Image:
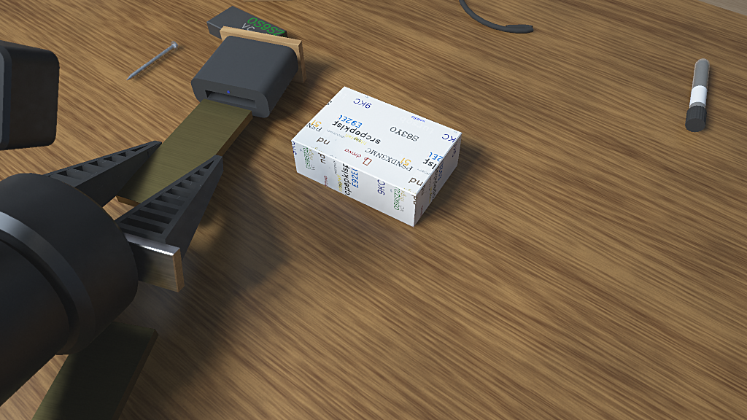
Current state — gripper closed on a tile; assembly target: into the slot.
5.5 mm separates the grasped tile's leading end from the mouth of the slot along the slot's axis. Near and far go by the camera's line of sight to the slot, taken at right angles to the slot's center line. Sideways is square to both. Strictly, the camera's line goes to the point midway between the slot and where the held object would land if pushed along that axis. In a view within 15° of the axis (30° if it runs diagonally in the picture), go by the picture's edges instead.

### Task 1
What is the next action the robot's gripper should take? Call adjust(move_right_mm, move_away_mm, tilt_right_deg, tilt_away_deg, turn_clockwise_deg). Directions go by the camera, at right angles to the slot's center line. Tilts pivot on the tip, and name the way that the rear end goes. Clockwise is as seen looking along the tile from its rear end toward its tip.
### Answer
adjust(-2.2, -2.5, 4, 1, 0)
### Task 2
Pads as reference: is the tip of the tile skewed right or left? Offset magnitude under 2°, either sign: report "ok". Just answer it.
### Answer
Right
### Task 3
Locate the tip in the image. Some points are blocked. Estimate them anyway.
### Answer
(228, 108)
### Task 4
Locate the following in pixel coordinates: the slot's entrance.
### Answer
(230, 99)
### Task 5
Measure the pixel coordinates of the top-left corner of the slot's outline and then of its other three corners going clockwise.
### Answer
(204, 89), (254, 100), (256, 108), (207, 97)
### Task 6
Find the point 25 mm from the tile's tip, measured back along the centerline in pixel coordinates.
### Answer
(208, 130)
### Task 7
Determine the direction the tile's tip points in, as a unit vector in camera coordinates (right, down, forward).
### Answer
[0.35, -0.70, 0.62]
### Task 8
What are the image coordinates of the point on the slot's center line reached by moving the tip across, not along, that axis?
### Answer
(226, 104)
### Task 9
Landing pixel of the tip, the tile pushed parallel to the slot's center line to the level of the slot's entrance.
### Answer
(232, 102)
